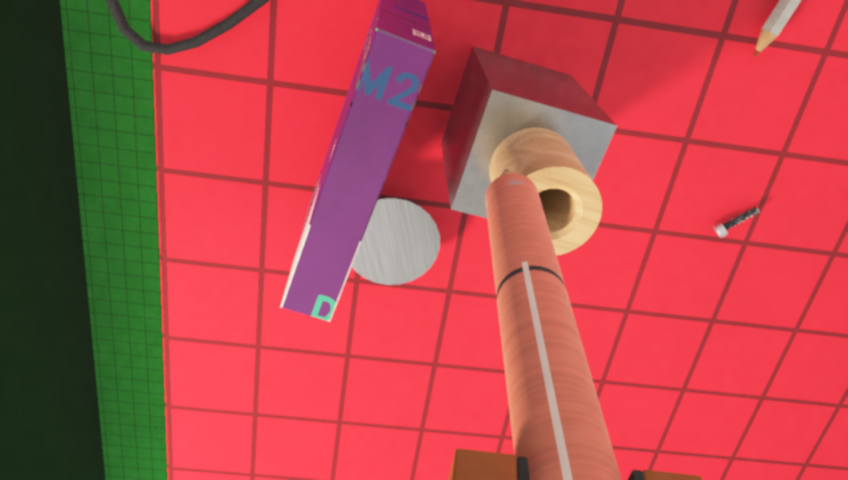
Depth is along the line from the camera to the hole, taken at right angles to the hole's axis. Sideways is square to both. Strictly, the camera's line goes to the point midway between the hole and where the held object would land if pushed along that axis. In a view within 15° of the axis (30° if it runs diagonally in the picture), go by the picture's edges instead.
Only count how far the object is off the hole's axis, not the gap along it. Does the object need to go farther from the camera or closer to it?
Farther from the camera, by 19.7 mm.
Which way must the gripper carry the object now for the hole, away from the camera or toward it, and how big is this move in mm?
Away from the camera, 19.7 mm.
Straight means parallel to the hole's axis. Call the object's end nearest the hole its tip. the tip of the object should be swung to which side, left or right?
left
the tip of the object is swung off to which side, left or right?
right
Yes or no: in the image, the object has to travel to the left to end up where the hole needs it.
No
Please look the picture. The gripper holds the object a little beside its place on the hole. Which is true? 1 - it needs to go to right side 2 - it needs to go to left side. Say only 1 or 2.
1
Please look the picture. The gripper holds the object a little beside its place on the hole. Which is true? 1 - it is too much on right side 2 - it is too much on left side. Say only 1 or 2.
2
